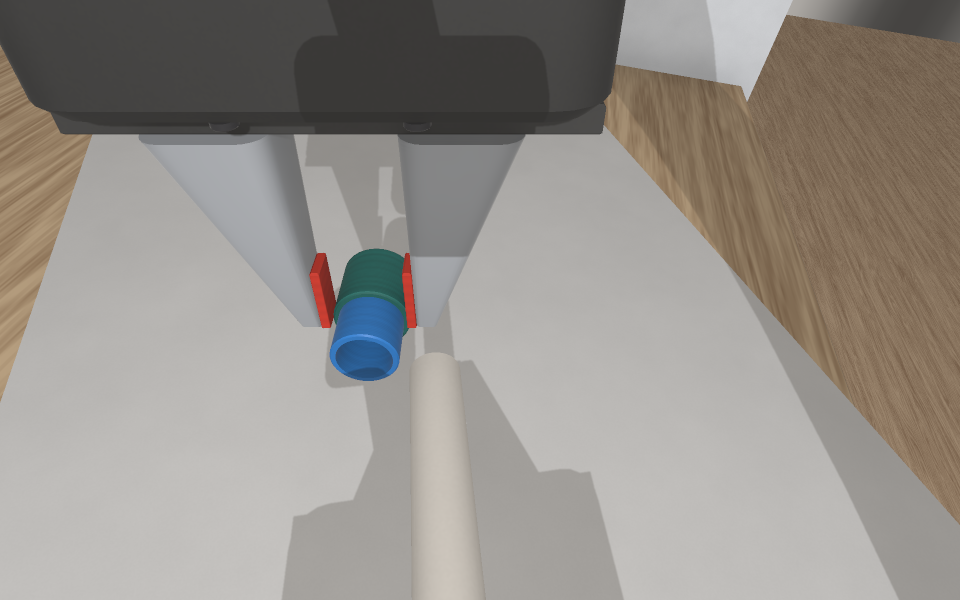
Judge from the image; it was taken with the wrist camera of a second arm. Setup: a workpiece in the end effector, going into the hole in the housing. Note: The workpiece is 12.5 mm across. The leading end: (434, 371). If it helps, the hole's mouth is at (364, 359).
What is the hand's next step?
Swing the workpiece's tail end 5° left and 6° away from the camera, pivoting on its leading end. Move the workpiece 17.5 mm left. Then slide it straight in.
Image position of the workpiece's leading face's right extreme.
(459, 372)
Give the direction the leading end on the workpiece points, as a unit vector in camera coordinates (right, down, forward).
[-0.10, -0.59, 0.80]
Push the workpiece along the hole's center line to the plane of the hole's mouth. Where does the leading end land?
(435, 366)
